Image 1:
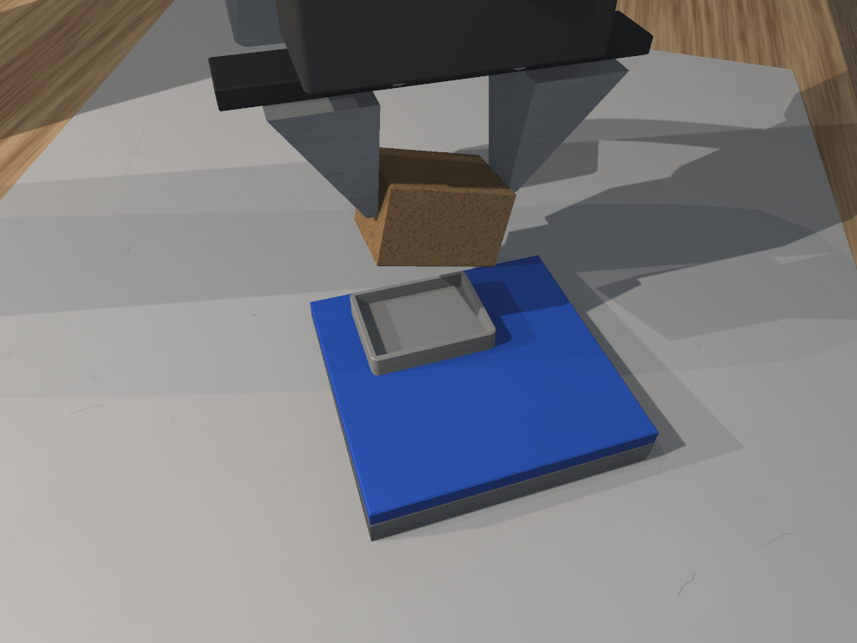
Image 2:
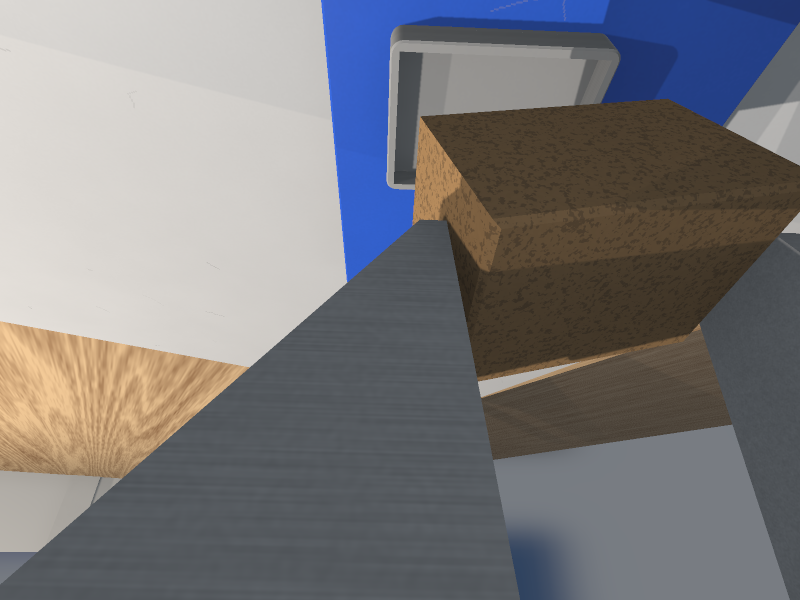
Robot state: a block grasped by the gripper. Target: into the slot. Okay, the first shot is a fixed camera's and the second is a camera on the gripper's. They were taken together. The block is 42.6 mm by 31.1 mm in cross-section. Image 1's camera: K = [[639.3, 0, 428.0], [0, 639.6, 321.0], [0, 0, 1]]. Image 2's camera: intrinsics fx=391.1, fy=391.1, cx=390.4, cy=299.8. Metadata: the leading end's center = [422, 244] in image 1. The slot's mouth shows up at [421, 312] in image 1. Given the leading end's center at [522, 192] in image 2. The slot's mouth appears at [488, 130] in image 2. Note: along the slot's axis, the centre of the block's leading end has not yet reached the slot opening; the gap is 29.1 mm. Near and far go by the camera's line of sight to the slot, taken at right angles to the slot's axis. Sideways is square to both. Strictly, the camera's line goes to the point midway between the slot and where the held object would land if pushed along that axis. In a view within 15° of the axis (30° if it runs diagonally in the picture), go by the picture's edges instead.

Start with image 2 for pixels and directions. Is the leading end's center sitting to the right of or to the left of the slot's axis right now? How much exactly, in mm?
right, 3.4 mm
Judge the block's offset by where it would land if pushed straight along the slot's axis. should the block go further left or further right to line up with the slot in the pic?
further left
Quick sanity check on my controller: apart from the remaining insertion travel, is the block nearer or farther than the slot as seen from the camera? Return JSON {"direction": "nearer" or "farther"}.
{"direction": "nearer"}
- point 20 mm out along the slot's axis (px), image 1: [422, 272]
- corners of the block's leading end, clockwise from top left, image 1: [356, 222], [460, 225], [491, 266], [378, 266]
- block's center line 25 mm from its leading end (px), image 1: [437, 178]
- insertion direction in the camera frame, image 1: [-0.02, 0.69, 0.72]
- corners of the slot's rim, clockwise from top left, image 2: [399, 51], [612, 60], [554, 189], [393, 183]
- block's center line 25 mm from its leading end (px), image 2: [601, 283]
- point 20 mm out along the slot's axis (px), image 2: [500, 182]
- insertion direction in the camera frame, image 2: [0.02, -0.80, 0.60]
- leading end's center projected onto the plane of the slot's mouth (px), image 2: [499, 112]
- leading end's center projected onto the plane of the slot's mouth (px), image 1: [422, 303]
